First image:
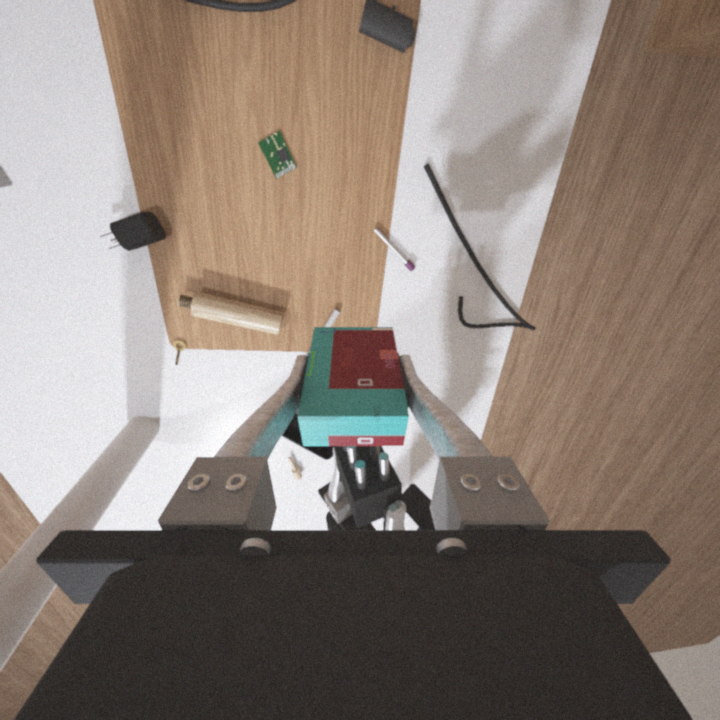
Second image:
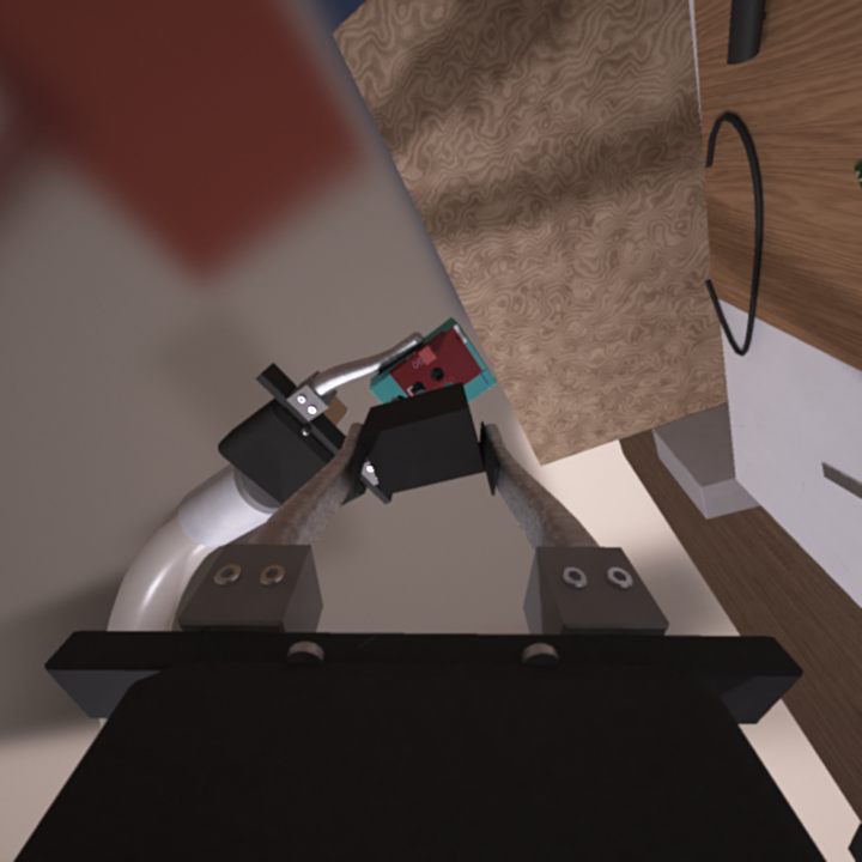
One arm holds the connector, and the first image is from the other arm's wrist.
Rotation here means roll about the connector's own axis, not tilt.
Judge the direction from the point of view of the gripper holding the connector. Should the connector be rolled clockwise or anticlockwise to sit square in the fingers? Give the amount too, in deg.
clockwise, 17 degrees
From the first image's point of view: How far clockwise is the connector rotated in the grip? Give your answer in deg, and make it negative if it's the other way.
17
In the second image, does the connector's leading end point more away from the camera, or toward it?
away
